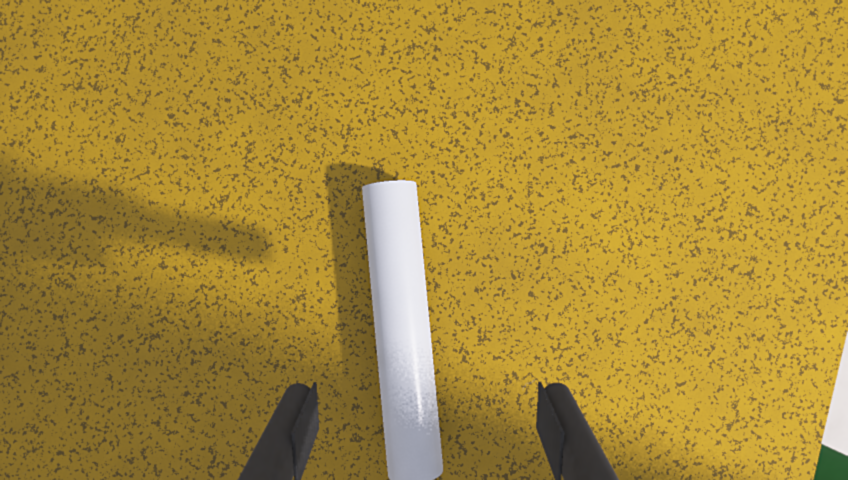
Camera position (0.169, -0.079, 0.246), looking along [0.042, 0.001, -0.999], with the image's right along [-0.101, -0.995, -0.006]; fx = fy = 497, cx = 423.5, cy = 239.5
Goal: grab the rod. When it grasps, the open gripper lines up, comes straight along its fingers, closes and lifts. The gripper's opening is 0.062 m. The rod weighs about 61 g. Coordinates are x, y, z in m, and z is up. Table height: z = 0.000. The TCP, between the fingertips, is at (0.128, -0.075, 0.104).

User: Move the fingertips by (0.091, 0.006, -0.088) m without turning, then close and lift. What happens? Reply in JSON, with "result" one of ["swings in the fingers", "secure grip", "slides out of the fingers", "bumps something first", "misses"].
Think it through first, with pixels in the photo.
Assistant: Open fingertips: (327, 155) and (460, 154)
Their height above the table: 0.016 m
Way in: clear.
Between the pads: nothing. They close 0.003 m to the side of it.
Answer: {"result": "misses"}

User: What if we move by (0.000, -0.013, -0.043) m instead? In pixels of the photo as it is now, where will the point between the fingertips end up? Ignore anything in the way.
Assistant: (462, 367)

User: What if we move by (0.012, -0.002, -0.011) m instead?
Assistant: (429, 352)
